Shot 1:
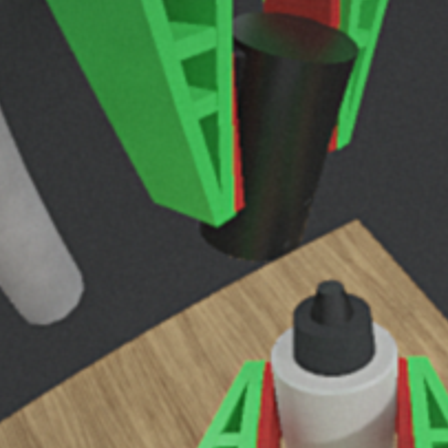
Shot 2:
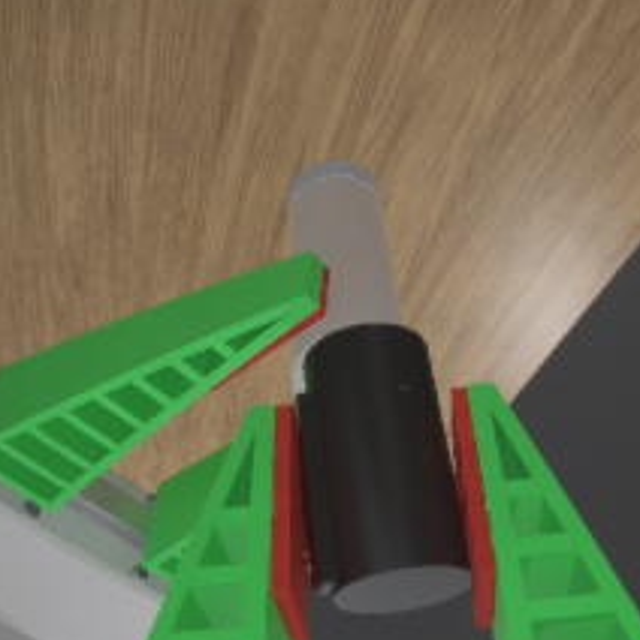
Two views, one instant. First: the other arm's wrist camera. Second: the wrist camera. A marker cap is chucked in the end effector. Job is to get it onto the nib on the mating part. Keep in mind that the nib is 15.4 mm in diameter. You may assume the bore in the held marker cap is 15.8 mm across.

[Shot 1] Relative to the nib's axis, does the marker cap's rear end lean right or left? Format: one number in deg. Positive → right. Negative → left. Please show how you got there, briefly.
Leading end at (250, 226)
30 mm back along its center line: (283, 81)
If it were straight, that would be at (231, 68)
The difference has a component of 51.6 px right
At about 6.38 px/mm, that's 51.6 / 6.38 = 8.1 mm
Its rear end leans asin(8.1 / 30) = 16° that way, so its leading end points left
=> 16
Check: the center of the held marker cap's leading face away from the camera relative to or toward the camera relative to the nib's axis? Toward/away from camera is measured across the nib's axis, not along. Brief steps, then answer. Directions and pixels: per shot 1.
Shot 1: leading end at (250, 226), nib at (330, 286)
Shot 2: leading end at (365, 358), nib at (358, 429)
Let g be the gap along the axis, d the offset away from shot 1's camera, and s the offset to the right in shot 1
s ≈ -12.9 mm
In shot 1 it looks 12.2 mm out along the axis: 0.84 g + 0.54 d + 0.04 s = 12.2
In shot 2 it looks -10.9 mm out along the axis: 0.68 g - 0.5 d + 0.54 s = -10.9
Solving: g = 5.4 mm, d = 15.2 mm
=> Away
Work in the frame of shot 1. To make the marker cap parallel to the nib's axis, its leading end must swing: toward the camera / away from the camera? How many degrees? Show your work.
If it were straight, the marker cap would be seen about 63° from end-on
It's seen about 52° from end-on
Its rear end leans 63 - 52 = 11° toward the camera, so its leading end points away from the camera
=> 11 degrees toward
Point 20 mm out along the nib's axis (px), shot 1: (324, 177)
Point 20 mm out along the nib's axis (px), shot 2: (367, 513)
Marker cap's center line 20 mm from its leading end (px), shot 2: (384, 473)
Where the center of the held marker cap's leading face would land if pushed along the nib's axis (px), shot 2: (362, 338)
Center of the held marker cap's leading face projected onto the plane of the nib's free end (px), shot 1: (253, 251)
